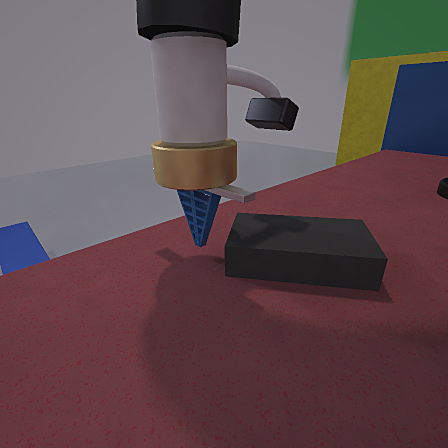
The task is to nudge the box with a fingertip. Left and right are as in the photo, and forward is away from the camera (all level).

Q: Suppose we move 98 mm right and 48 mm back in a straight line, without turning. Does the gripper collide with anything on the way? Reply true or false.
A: true
